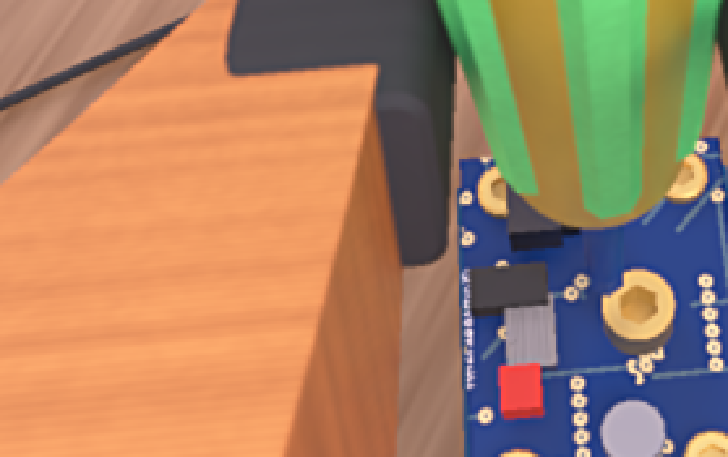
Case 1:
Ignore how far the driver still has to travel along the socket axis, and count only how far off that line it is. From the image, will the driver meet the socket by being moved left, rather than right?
No
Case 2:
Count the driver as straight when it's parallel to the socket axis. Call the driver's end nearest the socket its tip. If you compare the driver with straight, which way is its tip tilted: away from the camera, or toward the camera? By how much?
Away from the camera, 11 degrees
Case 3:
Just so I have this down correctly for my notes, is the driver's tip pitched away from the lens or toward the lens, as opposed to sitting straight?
Away
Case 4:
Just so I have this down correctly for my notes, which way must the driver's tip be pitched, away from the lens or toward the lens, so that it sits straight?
Toward
